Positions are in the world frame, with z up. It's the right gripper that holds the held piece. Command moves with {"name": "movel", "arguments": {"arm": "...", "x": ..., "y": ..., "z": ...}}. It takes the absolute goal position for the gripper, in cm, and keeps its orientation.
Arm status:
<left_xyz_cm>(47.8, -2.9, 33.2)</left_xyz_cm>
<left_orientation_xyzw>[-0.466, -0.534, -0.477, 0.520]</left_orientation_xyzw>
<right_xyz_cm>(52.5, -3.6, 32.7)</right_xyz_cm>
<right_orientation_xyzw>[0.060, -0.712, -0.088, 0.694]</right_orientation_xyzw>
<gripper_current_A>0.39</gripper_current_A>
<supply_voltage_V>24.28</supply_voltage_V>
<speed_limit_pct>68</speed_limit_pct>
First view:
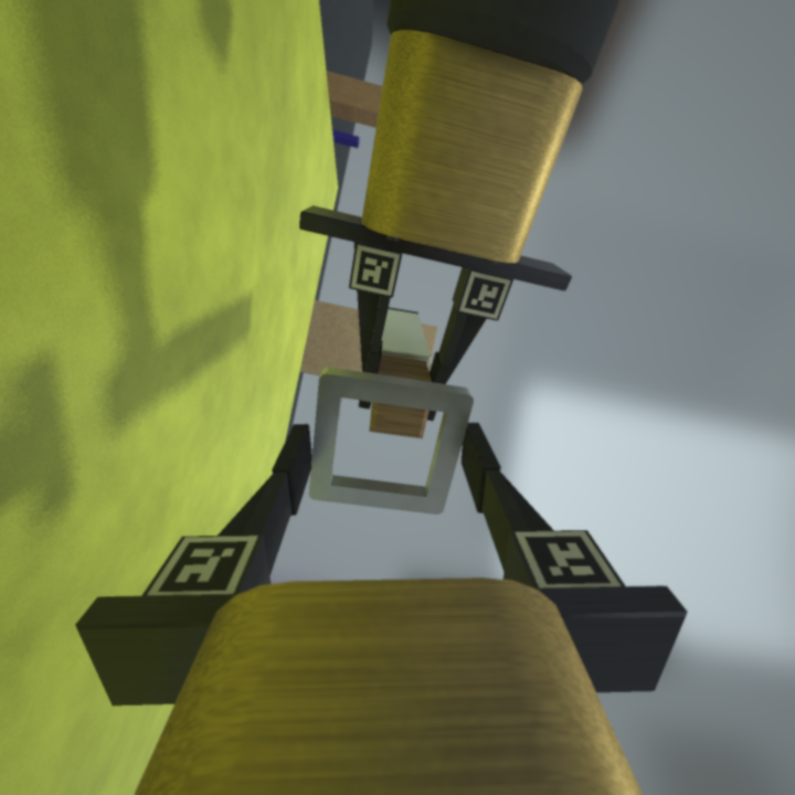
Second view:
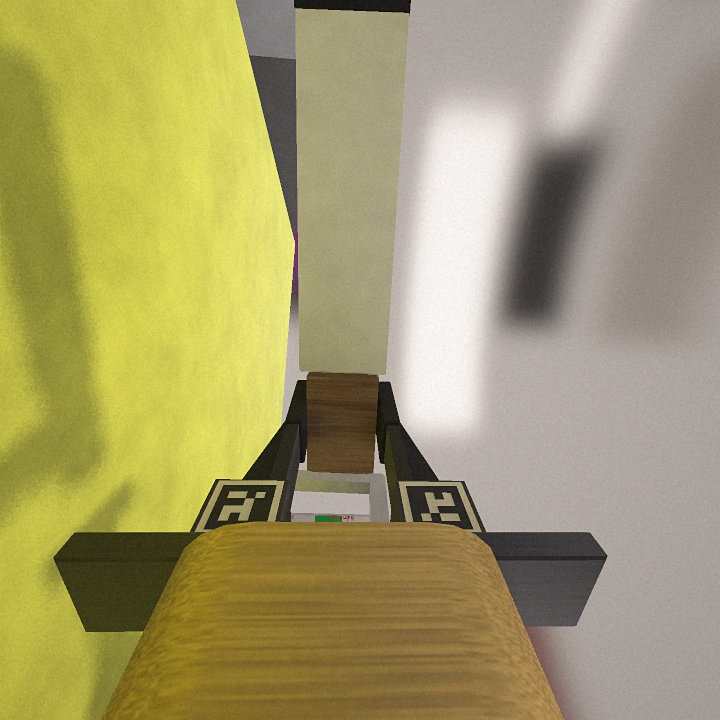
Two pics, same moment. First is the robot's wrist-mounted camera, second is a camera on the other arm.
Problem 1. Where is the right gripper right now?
(52.5, -3.6, 32.7)
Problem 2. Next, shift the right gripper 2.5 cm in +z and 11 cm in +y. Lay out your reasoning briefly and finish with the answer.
Now at (52.5, -3.6, 32.7)
Move by (0.0, 11.0, 2.5)
x: 52.5 + 0.0 = 52.5
y: -3.6 + 11.0 = 7.4
z: 32.7 + 2.5 = 35.2
Answer: {"name": "movel", "arguments": {"arm": "right", "x": 52.5, "y": 7.4, "z": 35.2}}
